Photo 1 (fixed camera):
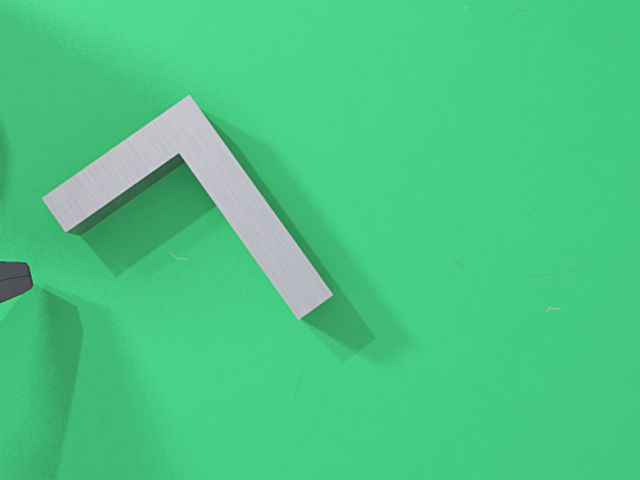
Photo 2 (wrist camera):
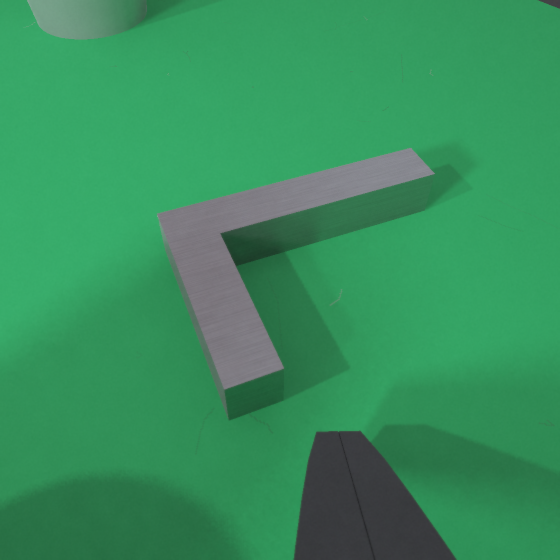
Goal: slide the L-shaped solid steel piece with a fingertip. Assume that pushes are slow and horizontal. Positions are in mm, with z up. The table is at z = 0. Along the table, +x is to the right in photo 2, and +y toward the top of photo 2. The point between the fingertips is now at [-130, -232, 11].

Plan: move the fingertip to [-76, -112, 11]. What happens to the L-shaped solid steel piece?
It slides along with almost no turn.
